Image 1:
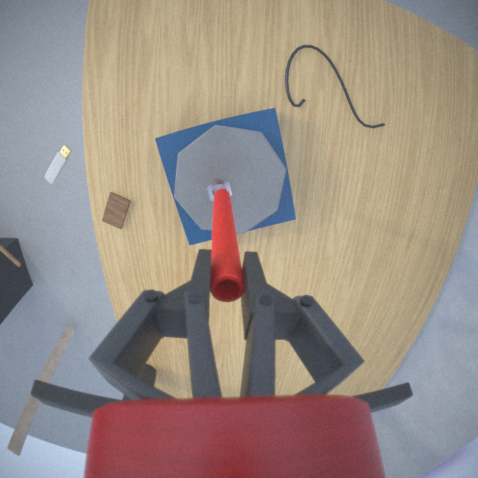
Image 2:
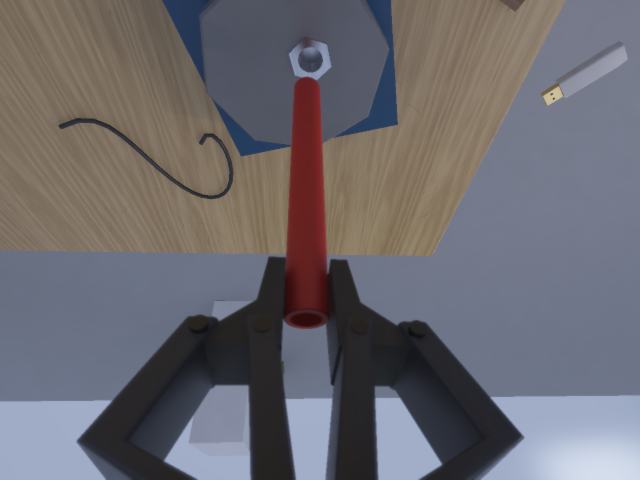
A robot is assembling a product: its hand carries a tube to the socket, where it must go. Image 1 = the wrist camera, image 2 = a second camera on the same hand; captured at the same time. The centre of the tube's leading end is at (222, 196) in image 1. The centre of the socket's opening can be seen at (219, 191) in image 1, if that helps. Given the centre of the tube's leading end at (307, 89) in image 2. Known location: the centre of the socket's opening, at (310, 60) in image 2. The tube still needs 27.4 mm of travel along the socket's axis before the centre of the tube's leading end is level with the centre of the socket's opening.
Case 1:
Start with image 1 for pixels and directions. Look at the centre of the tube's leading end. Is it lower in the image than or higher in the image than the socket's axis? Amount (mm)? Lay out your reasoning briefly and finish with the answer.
Leading end at (222, 196), socket at (219, 191)
Gap along the axis ≈ 27.4 mm
Pushed straight in, it lands at (221, 188)
Its miss has a component of 2.6 px up in the image
Scale that way ≈ 1.0 px/mm
Offset = 2.6 / 1.0 = 2.6 mm
Answer: 2.6 mm higher
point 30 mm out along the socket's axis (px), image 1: (219, 200)
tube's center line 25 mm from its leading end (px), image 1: (222, 205)
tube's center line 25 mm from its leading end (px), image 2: (306, 116)
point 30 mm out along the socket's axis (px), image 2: (310, 87)
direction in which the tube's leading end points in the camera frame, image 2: [-0.02, -0.79, 0.62]
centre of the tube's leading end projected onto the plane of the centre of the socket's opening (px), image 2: (307, 64)
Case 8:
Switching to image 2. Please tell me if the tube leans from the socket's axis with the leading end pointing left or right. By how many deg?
0 degrees
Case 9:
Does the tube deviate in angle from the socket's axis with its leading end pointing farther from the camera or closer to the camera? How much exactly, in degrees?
0 degrees
